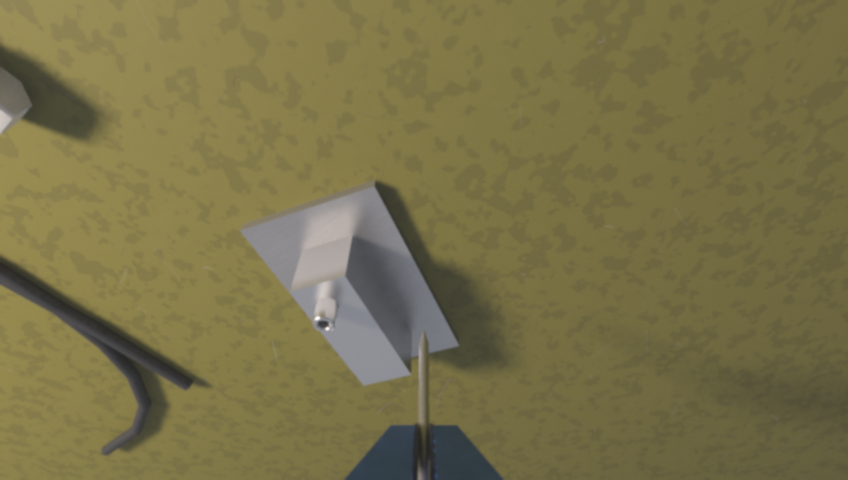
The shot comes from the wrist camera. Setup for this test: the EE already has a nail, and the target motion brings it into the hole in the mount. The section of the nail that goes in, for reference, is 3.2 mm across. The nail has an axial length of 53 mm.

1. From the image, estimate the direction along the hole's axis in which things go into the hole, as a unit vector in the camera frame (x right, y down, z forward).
[0.00, -0.63, 0.77]
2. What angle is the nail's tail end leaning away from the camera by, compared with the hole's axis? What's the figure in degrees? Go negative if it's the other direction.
8
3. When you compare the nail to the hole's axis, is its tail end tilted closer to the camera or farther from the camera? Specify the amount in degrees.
Farther, 8 deg
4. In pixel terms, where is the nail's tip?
[423, 330]
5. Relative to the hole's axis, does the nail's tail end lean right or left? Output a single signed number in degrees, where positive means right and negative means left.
1
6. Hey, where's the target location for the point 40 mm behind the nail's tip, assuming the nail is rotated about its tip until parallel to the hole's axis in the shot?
[423, 442]
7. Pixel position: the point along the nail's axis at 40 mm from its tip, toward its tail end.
[424, 450]
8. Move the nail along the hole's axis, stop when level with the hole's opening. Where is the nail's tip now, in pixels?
[423, 328]
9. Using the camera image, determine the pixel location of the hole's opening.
[323, 325]
